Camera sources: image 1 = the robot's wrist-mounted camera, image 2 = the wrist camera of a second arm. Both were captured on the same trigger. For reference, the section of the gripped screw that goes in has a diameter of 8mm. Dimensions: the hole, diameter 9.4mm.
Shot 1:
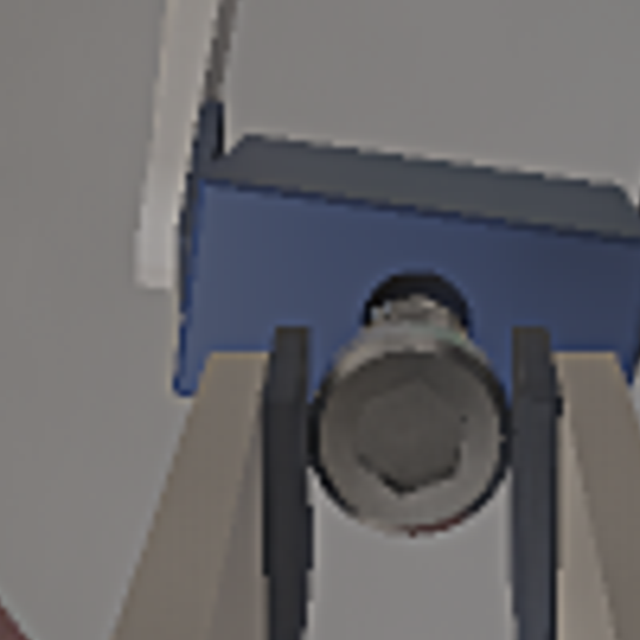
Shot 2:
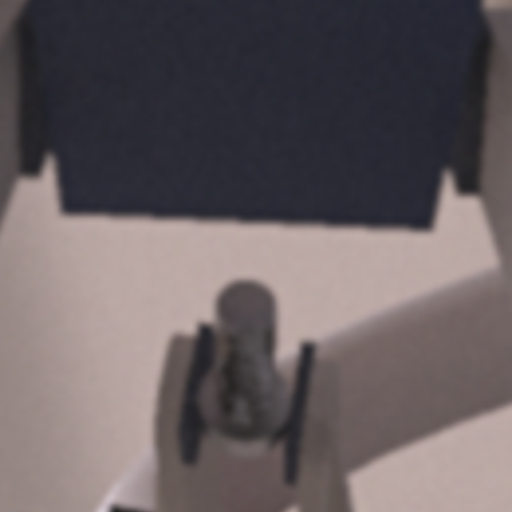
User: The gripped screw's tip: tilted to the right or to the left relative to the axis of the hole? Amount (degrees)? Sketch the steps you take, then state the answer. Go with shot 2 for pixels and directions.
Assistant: Tip at [246, 305]
30 mm back along its center line: [244, 411]
If it were straight, that would be at [242, 411]
The difference has a component of 2.5 px to the right
At about 7.3 px/mm, that's 2.5 / 7.3 = 0.3 mm
Its back end leans asin(0.3 / 30) = 1° that way, so its tip points to the left
Final answer: Left, 1°

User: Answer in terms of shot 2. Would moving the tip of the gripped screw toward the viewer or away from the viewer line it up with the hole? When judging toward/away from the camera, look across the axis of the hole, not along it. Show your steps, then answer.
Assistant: Tip at [246, 305], hole at [253, 148]
Gap along the axis ≈ 29.5 mm
Pushed straight in, it lands at [250, 171]
Its miss has a component of 23.6 px toward the viewer
Scale that way ≈ 7.76 px/mm
Offset = 23.6 / 7.76 = 3.0 mm
Final answer: Away
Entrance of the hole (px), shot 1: [416, 325]
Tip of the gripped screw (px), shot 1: [413, 349]
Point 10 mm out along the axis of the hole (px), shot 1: [414, 345]
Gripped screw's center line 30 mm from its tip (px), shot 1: [409, 433]
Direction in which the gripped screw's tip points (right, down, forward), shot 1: [0.12, -0.18, 0.98]
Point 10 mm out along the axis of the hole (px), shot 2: [251, 198]
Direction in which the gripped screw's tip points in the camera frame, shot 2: [-0.06, -0.64, -0.76]
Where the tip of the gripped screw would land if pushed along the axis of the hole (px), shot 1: [419, 289]
